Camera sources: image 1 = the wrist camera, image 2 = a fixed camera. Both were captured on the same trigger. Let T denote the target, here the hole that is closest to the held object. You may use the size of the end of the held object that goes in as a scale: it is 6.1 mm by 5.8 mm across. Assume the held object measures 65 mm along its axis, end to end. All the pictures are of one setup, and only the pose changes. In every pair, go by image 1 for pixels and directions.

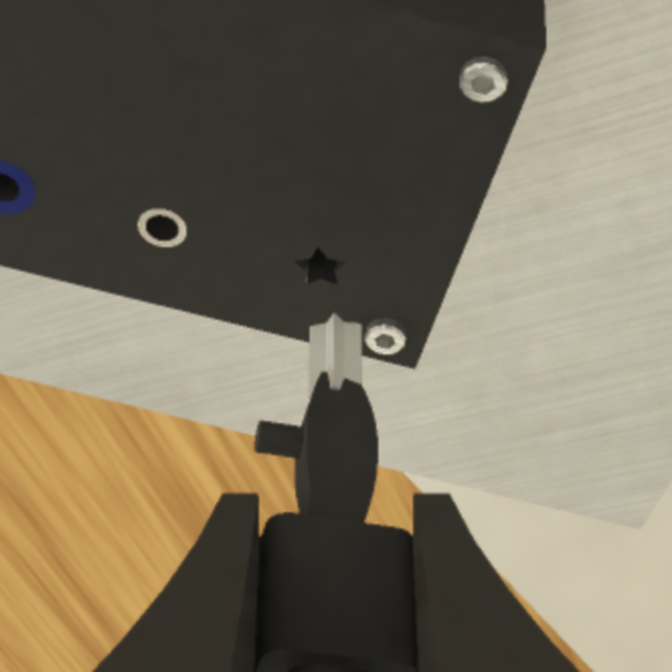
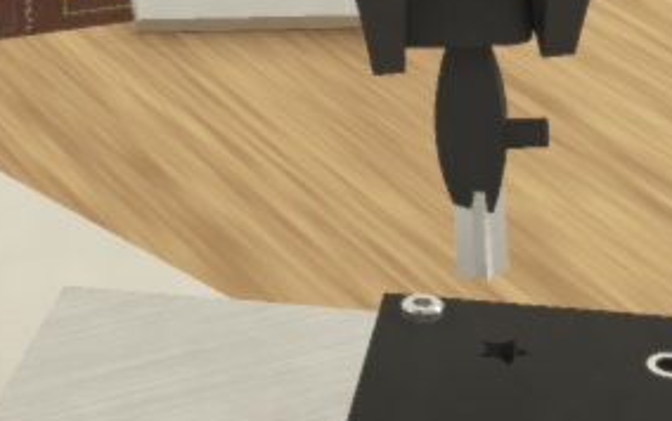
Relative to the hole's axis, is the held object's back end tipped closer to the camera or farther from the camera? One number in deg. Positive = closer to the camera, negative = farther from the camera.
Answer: -3
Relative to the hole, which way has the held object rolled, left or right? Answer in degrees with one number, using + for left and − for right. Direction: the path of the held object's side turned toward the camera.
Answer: 0

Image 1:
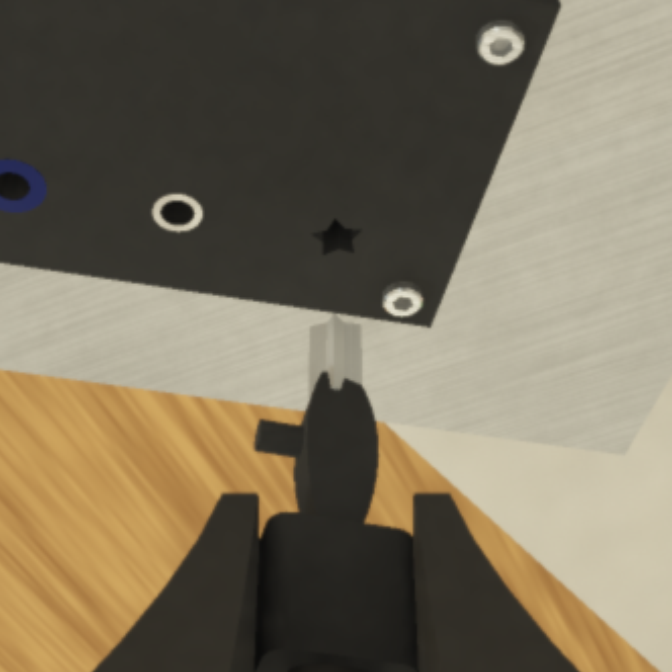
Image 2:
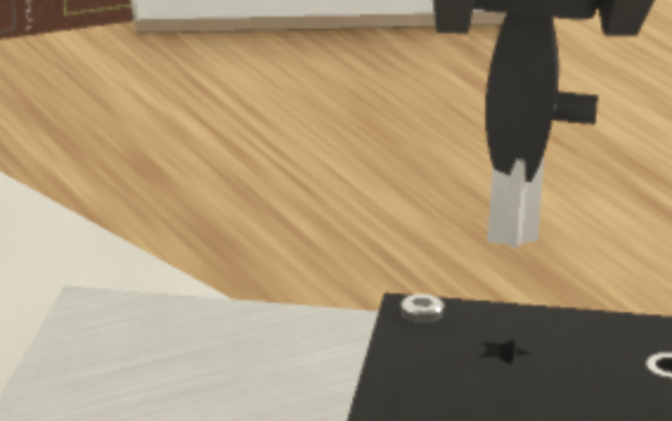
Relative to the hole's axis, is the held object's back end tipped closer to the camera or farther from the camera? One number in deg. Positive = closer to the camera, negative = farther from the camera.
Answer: -1
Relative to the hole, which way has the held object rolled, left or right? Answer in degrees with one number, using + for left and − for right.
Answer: -1

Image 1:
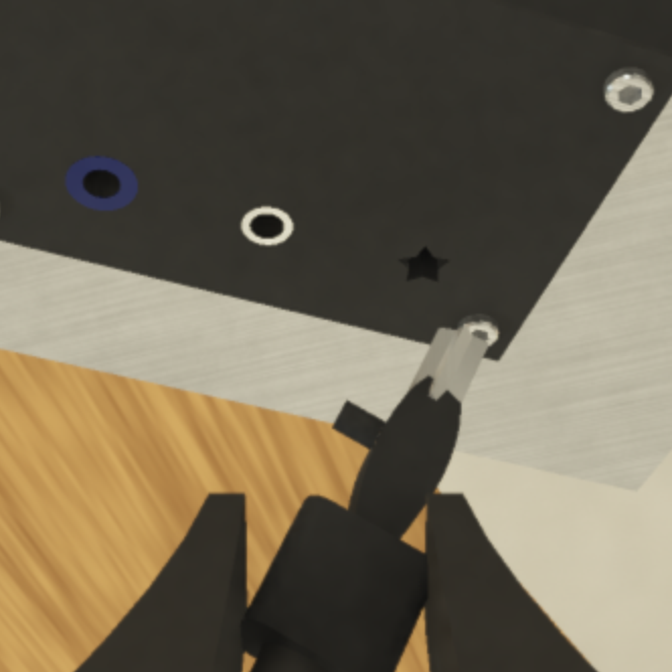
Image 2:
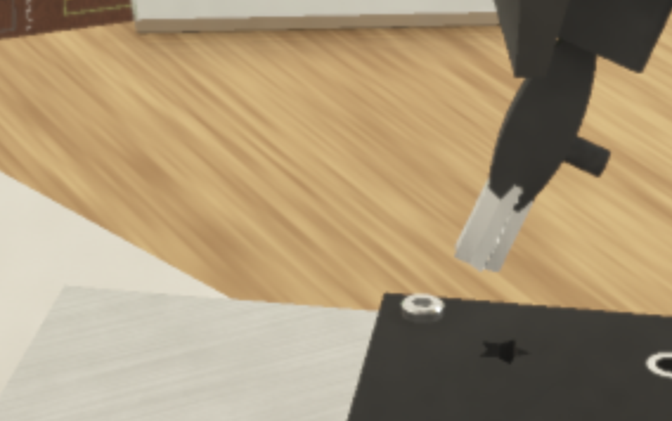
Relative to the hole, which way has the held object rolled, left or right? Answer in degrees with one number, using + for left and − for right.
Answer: +2
